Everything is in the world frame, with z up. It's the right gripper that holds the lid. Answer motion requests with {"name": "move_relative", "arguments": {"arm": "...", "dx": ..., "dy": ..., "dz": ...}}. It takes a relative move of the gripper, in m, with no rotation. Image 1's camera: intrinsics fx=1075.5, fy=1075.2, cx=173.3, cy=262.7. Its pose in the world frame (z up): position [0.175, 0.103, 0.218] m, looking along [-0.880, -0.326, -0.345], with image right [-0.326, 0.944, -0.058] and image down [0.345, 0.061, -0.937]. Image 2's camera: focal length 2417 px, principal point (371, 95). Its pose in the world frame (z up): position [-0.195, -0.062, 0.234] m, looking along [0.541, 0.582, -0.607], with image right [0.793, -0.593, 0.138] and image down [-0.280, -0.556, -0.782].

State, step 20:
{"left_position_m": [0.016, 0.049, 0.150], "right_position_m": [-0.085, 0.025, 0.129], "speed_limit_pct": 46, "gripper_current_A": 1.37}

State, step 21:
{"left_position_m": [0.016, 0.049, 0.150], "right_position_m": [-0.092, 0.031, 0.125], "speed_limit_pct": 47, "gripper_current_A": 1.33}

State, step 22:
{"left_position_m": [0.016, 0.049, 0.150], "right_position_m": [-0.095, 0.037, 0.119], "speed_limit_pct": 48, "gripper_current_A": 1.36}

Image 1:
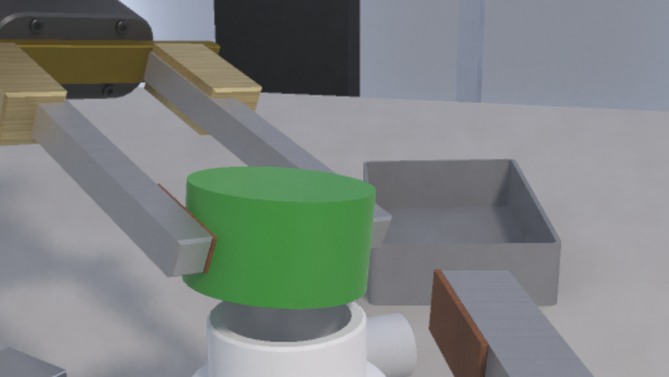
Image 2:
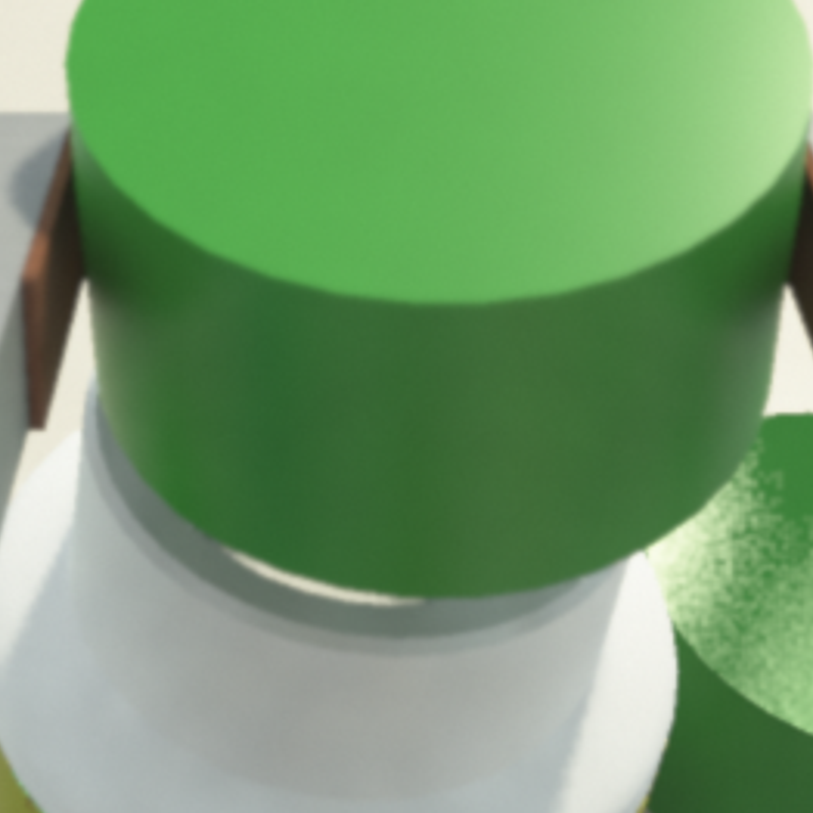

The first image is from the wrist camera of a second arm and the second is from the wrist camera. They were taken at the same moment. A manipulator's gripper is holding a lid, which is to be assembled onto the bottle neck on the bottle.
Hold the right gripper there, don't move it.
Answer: {"name": "move_relative", "arguments": {"arm": "right", "dx": 0.000, "dy": 0.000, "dz": 0.000}}
